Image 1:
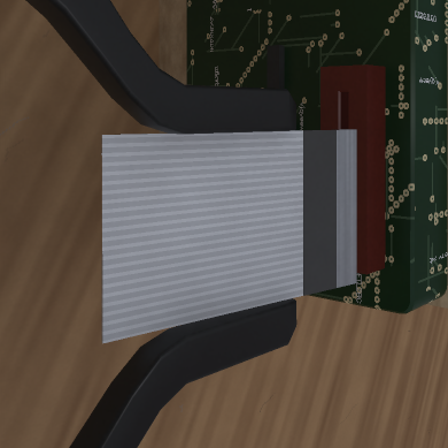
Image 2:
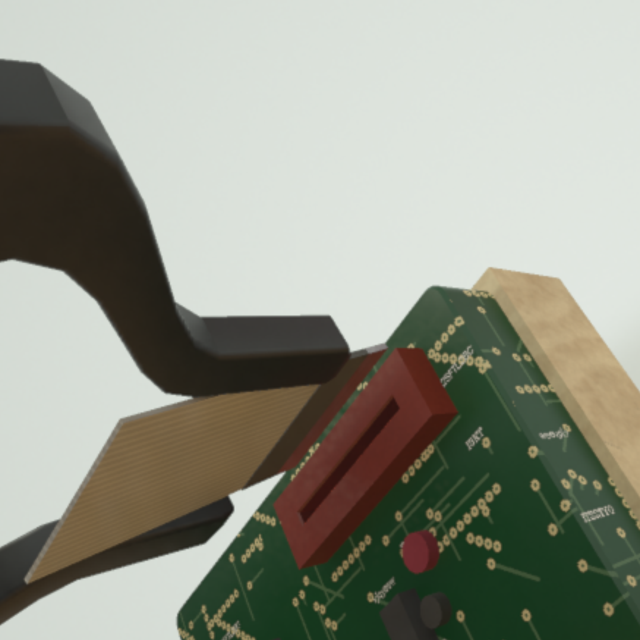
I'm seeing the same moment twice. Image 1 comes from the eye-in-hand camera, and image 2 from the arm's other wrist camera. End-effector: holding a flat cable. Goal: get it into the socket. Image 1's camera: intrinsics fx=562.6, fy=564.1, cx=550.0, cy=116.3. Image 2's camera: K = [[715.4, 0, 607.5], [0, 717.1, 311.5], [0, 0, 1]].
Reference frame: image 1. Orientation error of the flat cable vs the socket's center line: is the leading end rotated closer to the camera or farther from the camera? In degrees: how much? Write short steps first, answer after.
If it were straight, the flat cable would be seen about 46° from end-on
It's seen about 62° from end-on
Its rear end leans 62 - 46 = 16° farther from the camera, so its leading end points closer to the camera
So: 16 deg closer
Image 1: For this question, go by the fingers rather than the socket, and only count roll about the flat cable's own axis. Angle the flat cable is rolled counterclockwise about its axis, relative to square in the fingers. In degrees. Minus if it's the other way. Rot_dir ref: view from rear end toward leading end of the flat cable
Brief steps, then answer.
Across its leading end, its midline runs from (355, 281) to (355, 130)
Square in the fingers, that would run from (355, 281) to (355, 130)
So it's rolled about 0°
So: 0
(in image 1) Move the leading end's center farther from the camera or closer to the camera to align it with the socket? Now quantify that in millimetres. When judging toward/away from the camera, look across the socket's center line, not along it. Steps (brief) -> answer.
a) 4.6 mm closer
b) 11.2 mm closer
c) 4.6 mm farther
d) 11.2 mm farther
Image 1: leading end at (355, 206), socket at (343, 168)
Image 2: leading end at (337, 408), socket at (345, 463)
Let g be the gap along the axis, d the offset away from image 1's camera, and s the offset downward in image 1
s ≈ 7.5 mm
In image 1 it looks -1.6 mm out along the axis: 0.72 g + 0.69 d - 0.03 s = -1.6
In image 2 it looks 0.5 mm out along the axis: 0.82 g - 0.38 d - 0.44 s = 0.5
Solving: g = 2.5 mm, d = -4.6 mm
So: c
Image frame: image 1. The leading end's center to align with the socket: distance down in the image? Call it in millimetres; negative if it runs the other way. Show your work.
Leading end at (355, 206), socket at (343, 168)
Gap along the axis ≈ 2.5 mm
Pushed straight in, it lands at (365, 204)
Its miss has a component of 38.9 px down in the image
Scale that way ≈ 5.15 px/mm
Offset = 38.9 / 5.15 = 7.6 mm
So: -7.6
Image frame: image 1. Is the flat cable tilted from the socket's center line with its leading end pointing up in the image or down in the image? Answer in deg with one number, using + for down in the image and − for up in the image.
3
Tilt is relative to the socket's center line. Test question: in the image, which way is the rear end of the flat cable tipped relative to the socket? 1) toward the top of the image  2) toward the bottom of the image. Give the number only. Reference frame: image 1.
1
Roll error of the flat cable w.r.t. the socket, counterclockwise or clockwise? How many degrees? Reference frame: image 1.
0 deg
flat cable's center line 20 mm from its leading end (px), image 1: (241, 220)
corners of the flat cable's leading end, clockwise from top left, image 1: (354, 130), (356, 130), (356, 281), (354, 280)
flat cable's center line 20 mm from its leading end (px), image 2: (221, 450)
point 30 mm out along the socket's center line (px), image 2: (129, 492)
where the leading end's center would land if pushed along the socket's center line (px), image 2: (351, 407)
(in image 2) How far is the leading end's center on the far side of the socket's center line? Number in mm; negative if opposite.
-2.3
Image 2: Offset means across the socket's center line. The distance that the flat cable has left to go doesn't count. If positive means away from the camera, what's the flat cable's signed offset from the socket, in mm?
-2.3 mm
